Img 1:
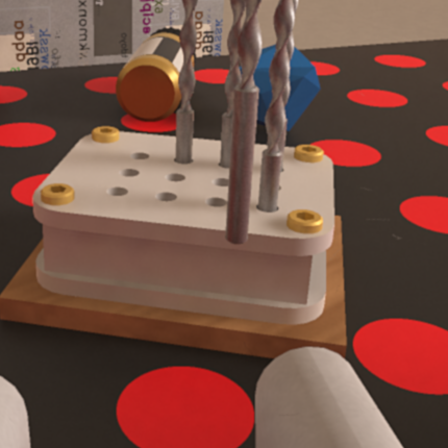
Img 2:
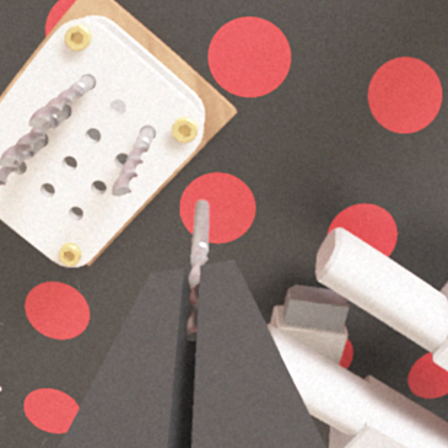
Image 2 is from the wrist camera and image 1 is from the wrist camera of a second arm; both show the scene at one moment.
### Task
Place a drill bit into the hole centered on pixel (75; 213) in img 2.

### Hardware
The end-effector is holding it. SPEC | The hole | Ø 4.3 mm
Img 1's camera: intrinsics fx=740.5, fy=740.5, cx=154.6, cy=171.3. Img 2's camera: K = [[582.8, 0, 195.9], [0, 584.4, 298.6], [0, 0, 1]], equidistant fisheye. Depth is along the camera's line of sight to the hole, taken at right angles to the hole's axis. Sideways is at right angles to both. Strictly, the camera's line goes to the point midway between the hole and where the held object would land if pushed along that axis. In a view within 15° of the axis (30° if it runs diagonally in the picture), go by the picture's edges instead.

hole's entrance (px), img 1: [117, 191]
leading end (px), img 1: [236, 240]
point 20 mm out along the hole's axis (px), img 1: [117, 95]
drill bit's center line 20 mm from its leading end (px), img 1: [244, 125]
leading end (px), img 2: [202, 205]
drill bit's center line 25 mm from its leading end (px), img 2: [200, 248]
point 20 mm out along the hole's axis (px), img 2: [57, 244]
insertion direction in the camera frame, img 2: [0.04, -0.50, 0.86]
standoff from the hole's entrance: 4.0 mm
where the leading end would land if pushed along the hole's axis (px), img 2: [202, 200]
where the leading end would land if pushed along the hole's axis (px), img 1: [234, 261]
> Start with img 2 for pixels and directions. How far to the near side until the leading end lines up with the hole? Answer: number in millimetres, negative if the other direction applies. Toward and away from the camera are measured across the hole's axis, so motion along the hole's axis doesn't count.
-15.4
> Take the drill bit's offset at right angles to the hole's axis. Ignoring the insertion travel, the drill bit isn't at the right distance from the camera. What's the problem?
It's too close to the camera.
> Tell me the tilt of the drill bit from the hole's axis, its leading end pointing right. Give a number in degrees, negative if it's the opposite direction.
-1
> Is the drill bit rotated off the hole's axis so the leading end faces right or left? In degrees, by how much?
1 degree left
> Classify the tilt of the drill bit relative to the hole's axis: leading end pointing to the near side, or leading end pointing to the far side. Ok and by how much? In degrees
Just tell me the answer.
0 degrees
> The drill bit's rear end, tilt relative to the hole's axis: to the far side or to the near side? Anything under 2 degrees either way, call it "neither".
neither
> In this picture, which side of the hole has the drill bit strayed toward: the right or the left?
It has strayed toward the right.
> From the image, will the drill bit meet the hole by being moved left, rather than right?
Yes
